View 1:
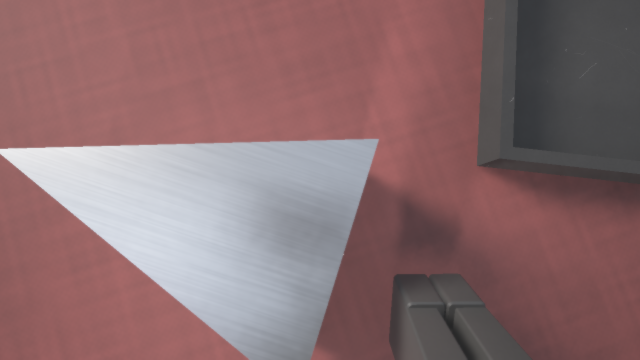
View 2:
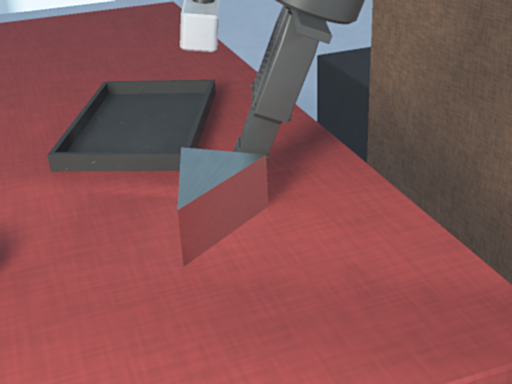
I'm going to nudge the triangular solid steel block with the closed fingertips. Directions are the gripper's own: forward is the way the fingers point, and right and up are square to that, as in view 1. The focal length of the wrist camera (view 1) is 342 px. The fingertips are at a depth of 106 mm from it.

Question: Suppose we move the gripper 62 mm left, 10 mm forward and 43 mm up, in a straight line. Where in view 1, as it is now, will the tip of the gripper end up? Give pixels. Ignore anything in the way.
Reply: [222, 164]

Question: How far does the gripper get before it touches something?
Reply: About 21 mm
